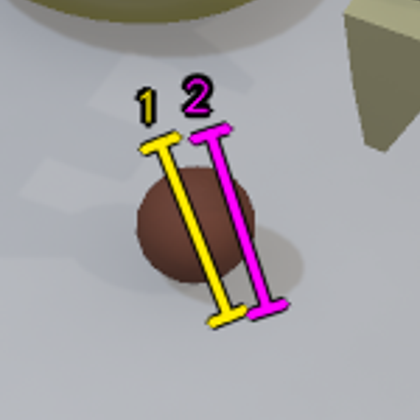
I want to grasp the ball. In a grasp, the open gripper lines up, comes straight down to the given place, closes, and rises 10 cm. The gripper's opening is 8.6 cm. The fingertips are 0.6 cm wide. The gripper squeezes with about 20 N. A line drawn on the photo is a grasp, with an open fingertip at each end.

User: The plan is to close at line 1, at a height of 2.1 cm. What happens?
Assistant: It's held firmly, and lifts cleanly.
